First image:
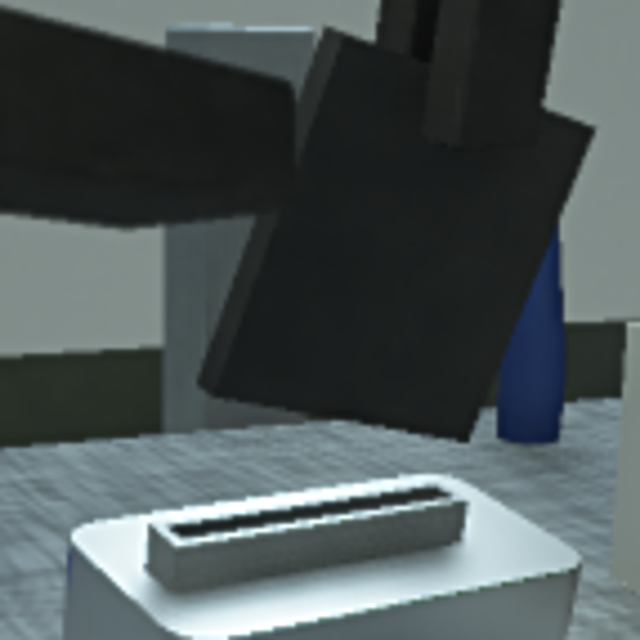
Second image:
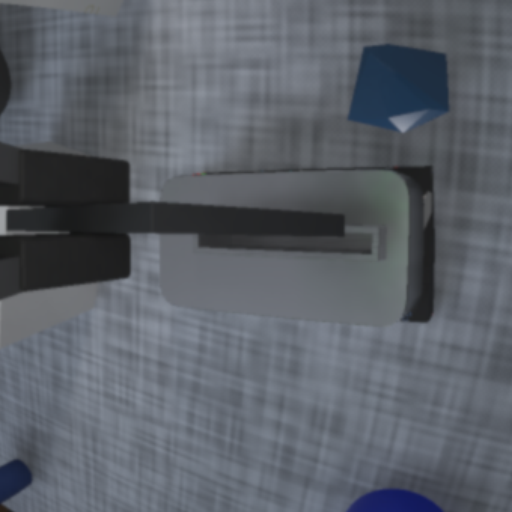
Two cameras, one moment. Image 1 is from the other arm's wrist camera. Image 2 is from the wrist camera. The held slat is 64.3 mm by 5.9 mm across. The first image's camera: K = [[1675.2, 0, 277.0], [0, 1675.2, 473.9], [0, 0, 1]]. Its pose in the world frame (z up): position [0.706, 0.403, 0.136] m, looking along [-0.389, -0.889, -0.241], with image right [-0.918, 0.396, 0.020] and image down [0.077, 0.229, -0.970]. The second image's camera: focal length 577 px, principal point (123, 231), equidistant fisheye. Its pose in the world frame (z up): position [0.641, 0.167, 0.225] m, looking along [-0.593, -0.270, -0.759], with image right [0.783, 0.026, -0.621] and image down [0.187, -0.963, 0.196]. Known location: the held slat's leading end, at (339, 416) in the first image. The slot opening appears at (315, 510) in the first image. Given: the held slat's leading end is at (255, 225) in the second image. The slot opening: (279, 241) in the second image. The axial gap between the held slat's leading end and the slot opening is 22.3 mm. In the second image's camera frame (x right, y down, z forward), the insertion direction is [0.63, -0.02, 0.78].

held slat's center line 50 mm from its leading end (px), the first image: (436, 164)
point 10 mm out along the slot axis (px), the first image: (322, 464)
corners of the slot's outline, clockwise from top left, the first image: (163, 525), (435, 484), (454, 497), (181, 540)
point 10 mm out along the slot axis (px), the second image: (267, 242)
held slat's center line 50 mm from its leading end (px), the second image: (120, 220)
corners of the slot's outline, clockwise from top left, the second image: (197, 229), (372, 233), (372, 254), (197, 247)
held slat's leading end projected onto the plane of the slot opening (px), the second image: (283, 224)
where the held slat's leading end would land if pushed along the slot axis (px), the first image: (324, 523)

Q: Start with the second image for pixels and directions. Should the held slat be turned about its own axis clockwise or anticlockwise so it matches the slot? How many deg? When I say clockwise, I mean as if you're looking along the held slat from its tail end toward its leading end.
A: clockwise, 1°

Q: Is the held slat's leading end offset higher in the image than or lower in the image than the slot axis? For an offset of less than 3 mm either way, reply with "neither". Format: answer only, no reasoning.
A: higher

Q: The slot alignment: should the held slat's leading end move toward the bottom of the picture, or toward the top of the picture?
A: down

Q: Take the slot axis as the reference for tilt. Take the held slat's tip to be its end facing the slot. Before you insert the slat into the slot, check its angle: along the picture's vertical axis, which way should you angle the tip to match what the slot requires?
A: Up

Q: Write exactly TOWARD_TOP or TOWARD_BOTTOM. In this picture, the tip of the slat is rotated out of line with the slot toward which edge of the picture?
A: TOWARD_BOTTOM

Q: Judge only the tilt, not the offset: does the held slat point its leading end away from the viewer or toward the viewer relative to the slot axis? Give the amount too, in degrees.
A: toward, 15°

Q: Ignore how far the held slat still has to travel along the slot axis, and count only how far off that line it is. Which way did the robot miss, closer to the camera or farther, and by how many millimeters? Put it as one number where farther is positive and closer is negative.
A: -2.0 mm

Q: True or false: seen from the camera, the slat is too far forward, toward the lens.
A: True
